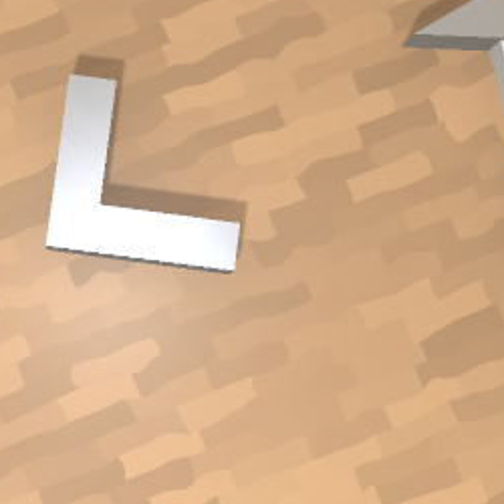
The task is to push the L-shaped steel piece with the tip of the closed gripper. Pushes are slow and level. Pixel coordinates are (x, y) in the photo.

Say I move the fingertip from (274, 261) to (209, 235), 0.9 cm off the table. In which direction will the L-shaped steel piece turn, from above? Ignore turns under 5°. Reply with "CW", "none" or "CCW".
none
